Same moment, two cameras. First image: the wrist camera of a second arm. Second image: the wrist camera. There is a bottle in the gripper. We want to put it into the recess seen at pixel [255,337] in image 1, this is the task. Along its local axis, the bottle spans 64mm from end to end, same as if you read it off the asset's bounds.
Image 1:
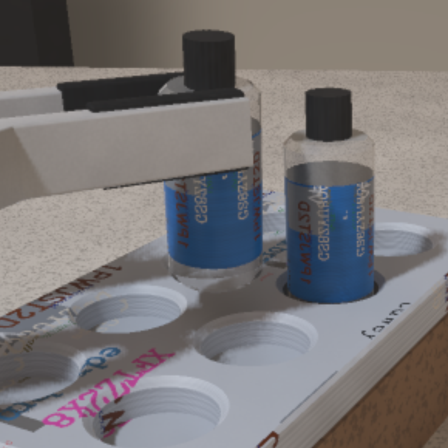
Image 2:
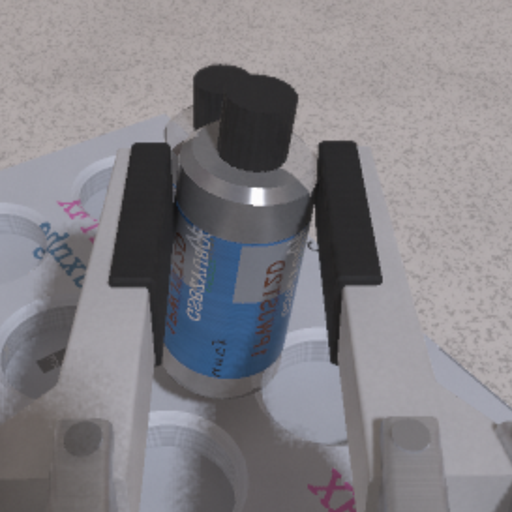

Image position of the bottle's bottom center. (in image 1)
(216, 274)

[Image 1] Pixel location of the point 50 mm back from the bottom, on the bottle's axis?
(210, 94)

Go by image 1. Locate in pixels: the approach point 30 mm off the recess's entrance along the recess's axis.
(250, 227)

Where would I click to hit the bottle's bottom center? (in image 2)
(219, 356)

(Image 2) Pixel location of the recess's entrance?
(327, 382)

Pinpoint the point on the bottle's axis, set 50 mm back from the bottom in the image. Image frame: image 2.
(250, 162)

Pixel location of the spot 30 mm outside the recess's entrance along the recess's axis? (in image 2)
(341, 279)

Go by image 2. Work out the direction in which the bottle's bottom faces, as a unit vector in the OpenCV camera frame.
[-0.12, 0.83, 0.55]

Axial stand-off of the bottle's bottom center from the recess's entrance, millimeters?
9 mm

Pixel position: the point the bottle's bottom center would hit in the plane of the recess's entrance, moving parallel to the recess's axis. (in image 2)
(217, 386)

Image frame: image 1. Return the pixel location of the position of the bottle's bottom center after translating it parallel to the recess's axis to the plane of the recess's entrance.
(218, 305)

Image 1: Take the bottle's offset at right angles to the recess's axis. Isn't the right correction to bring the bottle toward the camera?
Yes

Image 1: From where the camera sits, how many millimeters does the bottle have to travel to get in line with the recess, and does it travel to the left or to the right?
9 mm, to the right

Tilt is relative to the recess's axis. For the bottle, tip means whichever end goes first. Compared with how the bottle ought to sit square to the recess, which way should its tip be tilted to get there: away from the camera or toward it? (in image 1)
Toward it

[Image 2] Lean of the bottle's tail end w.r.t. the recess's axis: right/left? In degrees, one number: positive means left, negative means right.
-4.9

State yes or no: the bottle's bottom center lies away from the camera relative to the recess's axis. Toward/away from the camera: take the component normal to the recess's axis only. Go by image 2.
No

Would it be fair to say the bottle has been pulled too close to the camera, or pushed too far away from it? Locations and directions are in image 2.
pulled
